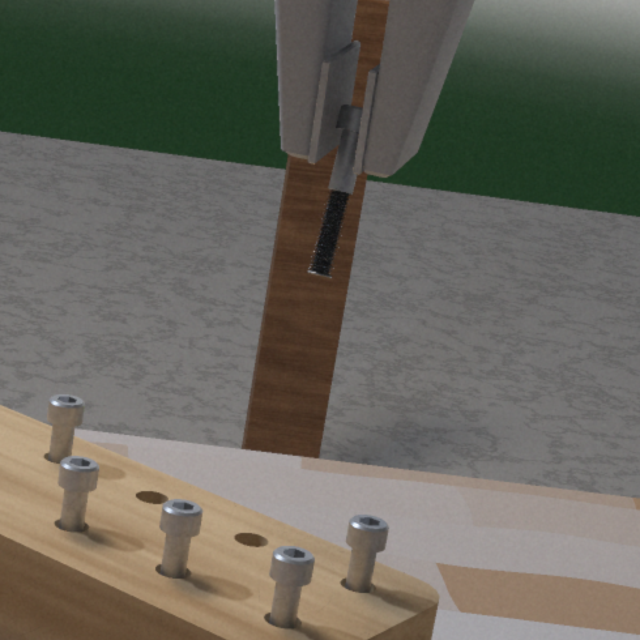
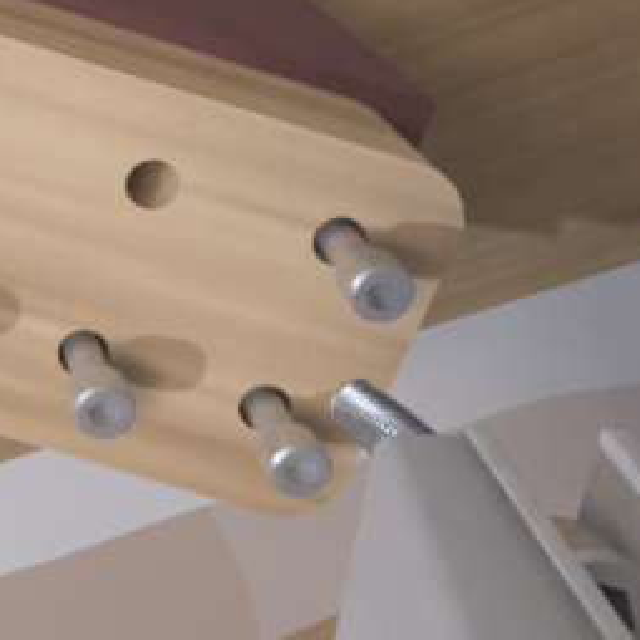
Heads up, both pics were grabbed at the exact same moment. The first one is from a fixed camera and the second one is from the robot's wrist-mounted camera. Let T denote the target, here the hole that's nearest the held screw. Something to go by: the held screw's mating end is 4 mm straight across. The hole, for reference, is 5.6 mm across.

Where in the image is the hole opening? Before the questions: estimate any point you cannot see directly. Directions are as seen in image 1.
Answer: (251, 539)

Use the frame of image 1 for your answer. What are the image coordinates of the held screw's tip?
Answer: (319, 275)

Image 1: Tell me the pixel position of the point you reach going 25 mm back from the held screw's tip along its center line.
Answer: (358, 119)

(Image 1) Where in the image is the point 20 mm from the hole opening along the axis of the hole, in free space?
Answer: (270, 423)

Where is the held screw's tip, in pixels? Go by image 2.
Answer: (358, 405)

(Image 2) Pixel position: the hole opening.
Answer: (152, 184)

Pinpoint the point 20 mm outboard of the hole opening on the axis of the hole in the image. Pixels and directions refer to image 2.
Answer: (209, 284)

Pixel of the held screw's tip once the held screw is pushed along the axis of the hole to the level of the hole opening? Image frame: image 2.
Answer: (182, 144)

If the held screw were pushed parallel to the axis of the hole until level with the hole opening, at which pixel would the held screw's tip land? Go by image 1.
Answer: (276, 535)

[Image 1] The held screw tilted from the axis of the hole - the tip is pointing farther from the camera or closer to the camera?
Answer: closer

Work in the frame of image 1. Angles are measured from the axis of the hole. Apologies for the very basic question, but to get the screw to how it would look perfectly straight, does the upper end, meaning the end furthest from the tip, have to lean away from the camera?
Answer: No

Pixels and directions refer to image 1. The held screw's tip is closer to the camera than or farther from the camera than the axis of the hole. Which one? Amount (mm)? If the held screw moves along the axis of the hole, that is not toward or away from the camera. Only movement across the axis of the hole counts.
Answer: farther, 4 mm

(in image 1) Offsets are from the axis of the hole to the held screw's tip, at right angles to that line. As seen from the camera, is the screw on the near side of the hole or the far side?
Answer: far

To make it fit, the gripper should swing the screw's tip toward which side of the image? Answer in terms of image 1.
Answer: Right

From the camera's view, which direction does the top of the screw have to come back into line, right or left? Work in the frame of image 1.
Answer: Left

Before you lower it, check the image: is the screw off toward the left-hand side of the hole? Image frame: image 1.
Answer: No

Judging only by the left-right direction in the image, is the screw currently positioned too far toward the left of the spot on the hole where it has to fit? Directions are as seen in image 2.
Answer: No
